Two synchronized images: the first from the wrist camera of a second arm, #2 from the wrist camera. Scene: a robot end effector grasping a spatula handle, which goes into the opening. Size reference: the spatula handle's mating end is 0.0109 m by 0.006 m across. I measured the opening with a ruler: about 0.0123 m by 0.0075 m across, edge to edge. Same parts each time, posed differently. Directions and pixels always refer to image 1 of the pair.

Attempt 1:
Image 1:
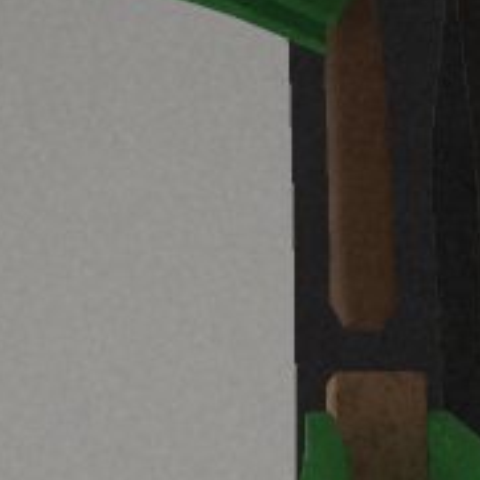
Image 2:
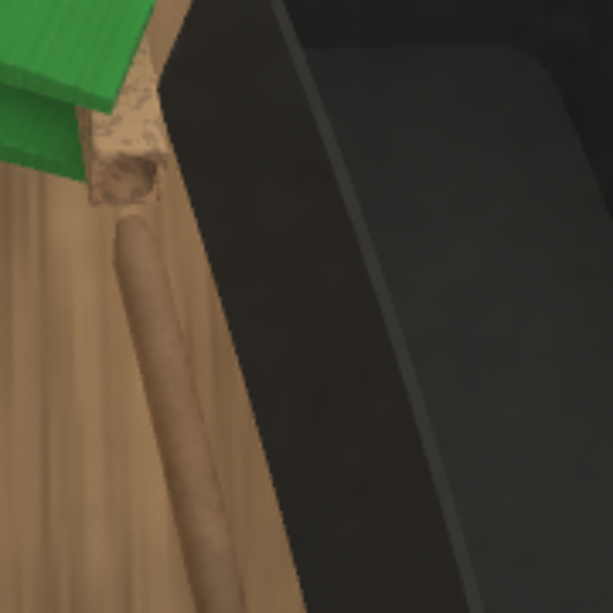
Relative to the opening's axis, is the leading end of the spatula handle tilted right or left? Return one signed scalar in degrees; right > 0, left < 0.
-1.6

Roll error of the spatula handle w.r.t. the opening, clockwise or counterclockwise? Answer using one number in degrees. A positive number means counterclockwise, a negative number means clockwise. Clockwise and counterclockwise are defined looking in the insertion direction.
2.6

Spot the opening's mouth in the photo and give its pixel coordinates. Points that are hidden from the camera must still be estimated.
(374, 378)

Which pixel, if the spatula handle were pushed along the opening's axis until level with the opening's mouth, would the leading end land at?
(366, 377)

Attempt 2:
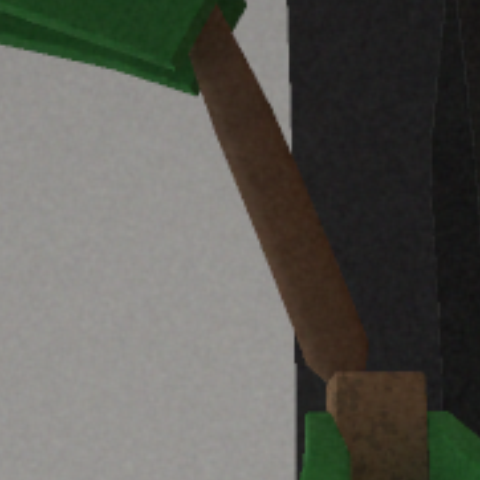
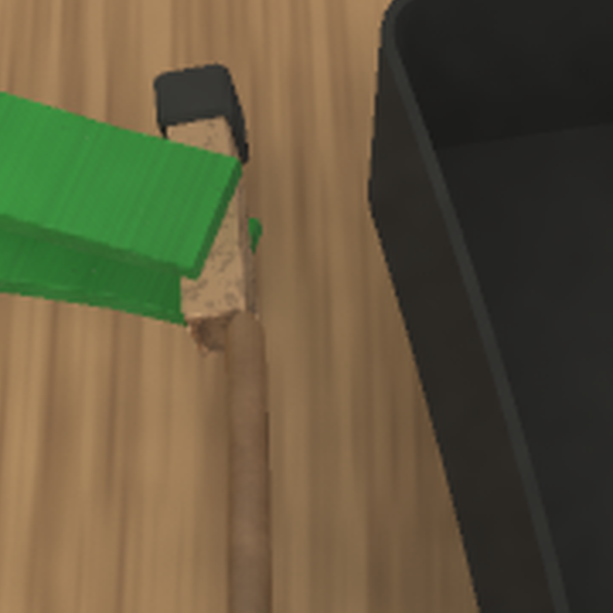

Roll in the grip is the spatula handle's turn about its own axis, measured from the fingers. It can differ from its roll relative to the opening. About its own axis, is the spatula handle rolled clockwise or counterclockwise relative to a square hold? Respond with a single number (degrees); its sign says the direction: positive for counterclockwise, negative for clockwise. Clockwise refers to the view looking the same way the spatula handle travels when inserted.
9.1

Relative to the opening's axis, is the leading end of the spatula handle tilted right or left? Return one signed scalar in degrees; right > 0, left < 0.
18.5

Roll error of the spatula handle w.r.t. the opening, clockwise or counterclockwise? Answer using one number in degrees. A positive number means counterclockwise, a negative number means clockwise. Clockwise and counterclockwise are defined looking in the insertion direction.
-8.6

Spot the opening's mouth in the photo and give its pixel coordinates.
(374, 378)

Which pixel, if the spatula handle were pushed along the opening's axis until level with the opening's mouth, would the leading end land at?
(347, 383)
